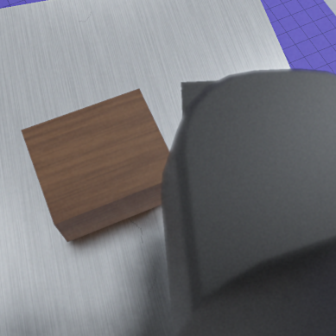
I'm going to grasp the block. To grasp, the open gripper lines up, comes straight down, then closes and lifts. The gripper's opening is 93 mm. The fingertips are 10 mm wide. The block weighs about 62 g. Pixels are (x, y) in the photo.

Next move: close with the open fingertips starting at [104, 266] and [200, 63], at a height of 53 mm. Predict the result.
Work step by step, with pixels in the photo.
Way in: clear.
Between the pads: nothing. They close 9 mm short of it.
Answer: The fingers miss it, and close on air.
